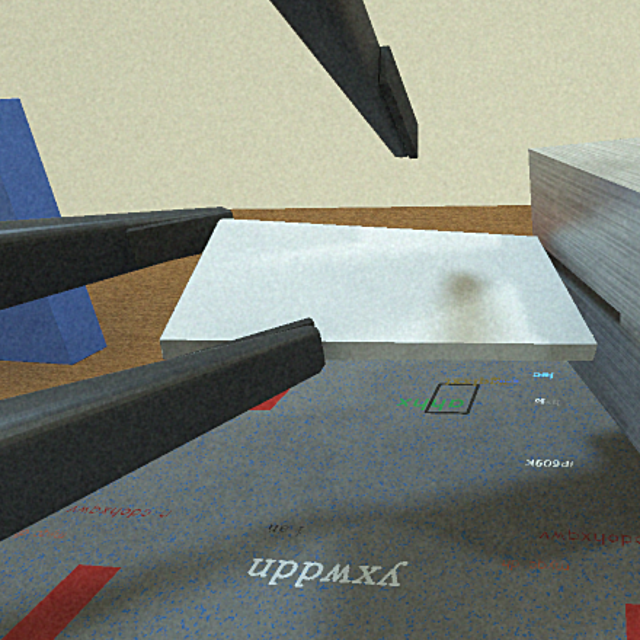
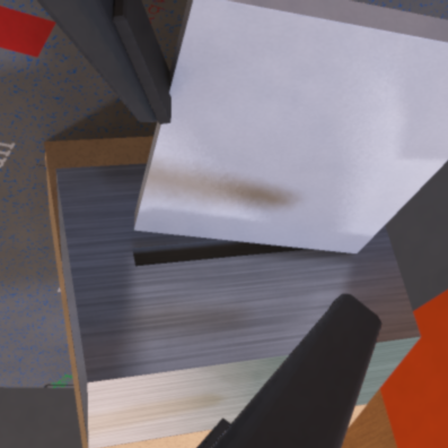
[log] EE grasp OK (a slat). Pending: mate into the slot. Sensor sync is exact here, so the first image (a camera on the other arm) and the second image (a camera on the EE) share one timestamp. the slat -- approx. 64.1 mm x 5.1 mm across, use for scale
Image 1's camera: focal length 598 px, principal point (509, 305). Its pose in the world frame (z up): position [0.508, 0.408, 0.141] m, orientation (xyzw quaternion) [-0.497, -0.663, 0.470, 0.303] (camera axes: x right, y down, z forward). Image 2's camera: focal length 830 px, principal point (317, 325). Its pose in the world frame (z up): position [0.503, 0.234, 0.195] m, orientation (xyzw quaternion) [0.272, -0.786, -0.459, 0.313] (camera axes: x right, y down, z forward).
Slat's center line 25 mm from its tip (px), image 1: (479, 287)
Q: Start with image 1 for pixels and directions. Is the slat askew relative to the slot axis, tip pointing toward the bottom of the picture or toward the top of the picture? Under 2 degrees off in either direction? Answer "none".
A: Down
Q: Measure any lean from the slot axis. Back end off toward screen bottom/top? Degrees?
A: Toward screen top, 10.3°
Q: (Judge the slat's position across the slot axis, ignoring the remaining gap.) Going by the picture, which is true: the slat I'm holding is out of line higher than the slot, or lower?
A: lower
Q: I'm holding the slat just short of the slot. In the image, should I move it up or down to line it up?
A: up
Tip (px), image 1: (561, 289)
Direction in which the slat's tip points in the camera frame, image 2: [-0.30, 0.27, 0.91]
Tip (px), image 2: (249, 234)
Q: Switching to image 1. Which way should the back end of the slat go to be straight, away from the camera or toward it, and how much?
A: Away from the camera, 2.4 degrees.
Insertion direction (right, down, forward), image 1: [0.97, -0.15, 0.21]
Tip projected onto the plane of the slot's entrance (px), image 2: (247, 242)
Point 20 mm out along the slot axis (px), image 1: (510, 293)
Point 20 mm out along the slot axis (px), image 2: (260, 207)
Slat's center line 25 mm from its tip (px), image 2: (271, 197)
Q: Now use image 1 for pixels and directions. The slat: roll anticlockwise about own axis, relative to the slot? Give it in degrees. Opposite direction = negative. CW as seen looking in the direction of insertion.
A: -11.0
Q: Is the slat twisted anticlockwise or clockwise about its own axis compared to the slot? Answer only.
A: Clockwise
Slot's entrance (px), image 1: (575, 283)
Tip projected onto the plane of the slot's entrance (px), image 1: (575, 287)
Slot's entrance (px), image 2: (247, 246)
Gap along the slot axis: 4.3 mm
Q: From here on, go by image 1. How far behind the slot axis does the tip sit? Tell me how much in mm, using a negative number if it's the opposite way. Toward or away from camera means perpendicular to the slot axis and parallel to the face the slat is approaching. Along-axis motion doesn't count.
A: +0.7
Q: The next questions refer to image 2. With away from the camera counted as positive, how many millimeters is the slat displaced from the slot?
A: 1.4 mm
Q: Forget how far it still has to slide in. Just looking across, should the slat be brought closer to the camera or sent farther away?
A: closer
